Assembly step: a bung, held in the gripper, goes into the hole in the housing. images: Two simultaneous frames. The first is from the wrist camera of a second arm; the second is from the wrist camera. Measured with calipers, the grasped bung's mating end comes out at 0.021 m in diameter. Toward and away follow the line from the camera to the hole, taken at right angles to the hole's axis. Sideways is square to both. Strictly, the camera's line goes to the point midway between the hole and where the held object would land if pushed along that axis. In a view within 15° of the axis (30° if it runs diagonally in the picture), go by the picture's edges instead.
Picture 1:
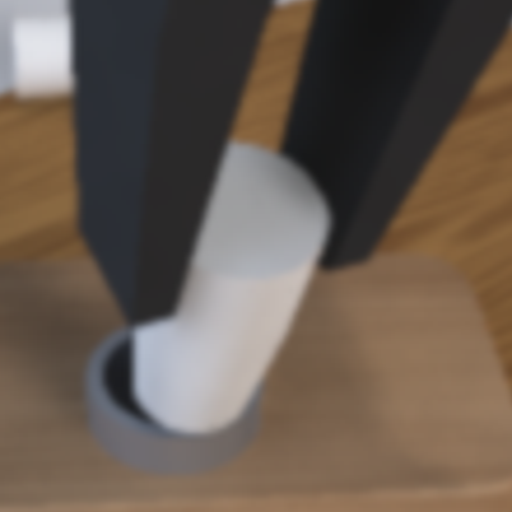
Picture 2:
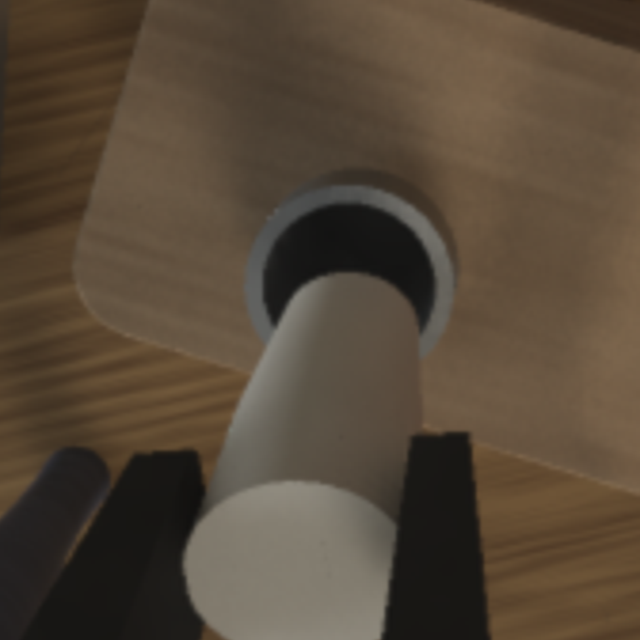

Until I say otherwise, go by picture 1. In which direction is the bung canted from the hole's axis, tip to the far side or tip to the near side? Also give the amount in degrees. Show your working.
Tip at (191, 383)
30 mm back along its center line: (226, 252)
If it were straight, that would be at (200, 215)
The difference has a component of 29.9 px to the near side
At about 4.65 px/mm, that's 29.9 / 4.65 = 6.4 mm
Its back end leans asin(6.4 / 30) = 12° that way, so its tip points to the far side
So: Far side, 12°
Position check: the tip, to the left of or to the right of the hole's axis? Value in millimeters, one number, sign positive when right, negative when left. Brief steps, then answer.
Tip at (191, 383), hole at (175, 375)
Gap along the axis ≈ 2.2 mm
Pushed straight in, it lands at (190, 394)
Its miss has a component of 16.4 px right
Scale that way ≈ 6.83 px/mm
Offset = 16.4 / 6.83 = 2.4 mm
So: +2.4
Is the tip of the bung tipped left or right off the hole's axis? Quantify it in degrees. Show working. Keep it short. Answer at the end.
Tip at (191, 383)
30 mm back along its center line: (226, 252)
If it were straight, that would be at (200, 215)
The difference has a component of 27.7 px right
At about 7.78 px/mm, that's 27.7 / 7.78 = 3.6 mm
Its back end leans asin(3.6 / 30) = 7° that way, so its tip points left
So: Left, 7°
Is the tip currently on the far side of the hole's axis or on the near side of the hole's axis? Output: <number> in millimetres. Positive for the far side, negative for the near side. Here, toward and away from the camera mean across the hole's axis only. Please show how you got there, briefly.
Picture 1: tip at (191, 383), hole at (175, 375)
Picture 2: tip at (350, 330), hole at (349, 287)
Let g be the gap along the axis, d the offset away from picture 1's camera, and s the offset to the right in picture 1
s ≈ 2.4 mm
In picture 1 it looks -1.2 mm out along the axis: 0.74 g + 0.68 d - 0.01 s = -1.2
In picture 2 it looks 4.7 mm out along the axis: 0.37 g - 0.93 d + 0.01 s = 4.7
Solving: g = 2.2 mm, d = -4.1 mm
So: -4.1
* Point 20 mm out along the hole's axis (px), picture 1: (179, 268)
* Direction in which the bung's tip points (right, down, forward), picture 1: [-0.19, 0.53, 0.83]
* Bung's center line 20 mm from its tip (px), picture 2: (327, 441)
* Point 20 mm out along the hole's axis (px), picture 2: (320, 351)
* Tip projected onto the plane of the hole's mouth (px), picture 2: (353, 323)
